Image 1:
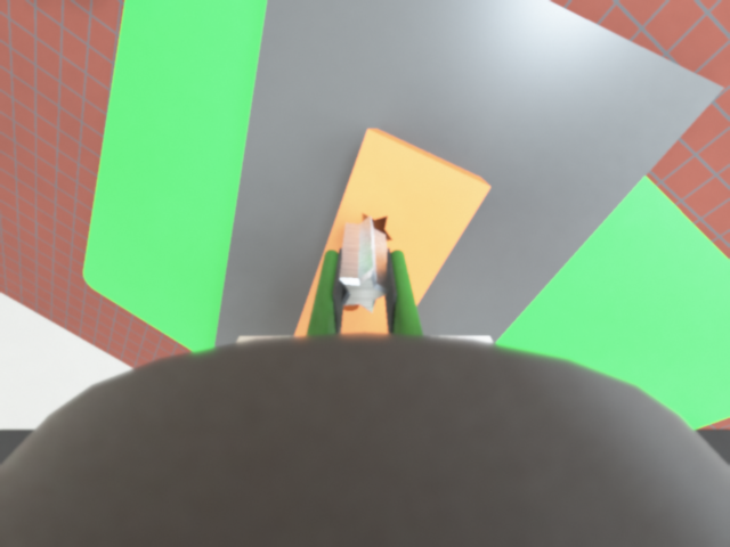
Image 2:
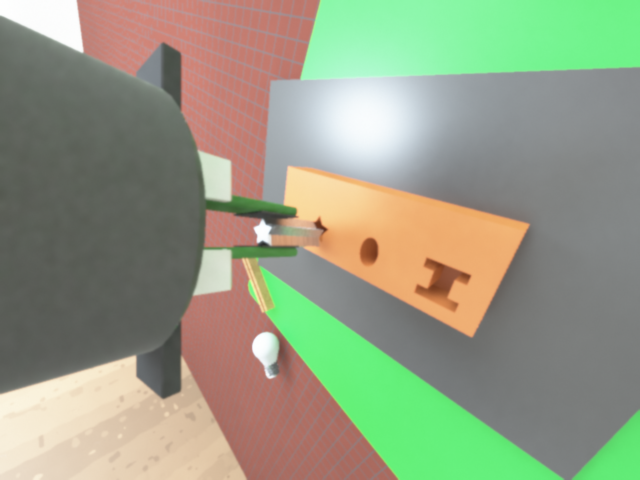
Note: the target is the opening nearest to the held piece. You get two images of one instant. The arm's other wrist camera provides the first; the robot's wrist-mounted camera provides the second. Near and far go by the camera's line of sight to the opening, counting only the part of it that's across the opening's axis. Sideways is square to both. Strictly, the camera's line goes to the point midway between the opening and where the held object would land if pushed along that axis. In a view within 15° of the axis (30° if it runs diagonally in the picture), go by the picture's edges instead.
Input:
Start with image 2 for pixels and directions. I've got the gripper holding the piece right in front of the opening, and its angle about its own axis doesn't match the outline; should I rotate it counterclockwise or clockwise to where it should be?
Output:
Rotate it 21.4° clockwise.
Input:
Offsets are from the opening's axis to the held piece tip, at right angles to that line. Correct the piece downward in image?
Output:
No
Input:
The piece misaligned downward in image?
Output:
Yes
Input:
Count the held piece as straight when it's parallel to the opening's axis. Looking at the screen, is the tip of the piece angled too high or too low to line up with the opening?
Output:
Too low
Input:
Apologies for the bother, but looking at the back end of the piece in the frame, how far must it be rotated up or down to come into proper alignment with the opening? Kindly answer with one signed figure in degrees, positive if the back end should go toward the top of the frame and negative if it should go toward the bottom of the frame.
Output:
-9.8°
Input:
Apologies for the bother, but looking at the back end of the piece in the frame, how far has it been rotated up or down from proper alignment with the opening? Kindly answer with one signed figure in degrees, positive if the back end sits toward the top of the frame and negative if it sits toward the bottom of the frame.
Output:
+9.8°
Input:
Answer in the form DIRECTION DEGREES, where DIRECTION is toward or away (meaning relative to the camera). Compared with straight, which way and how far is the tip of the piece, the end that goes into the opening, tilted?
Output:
away 7.5
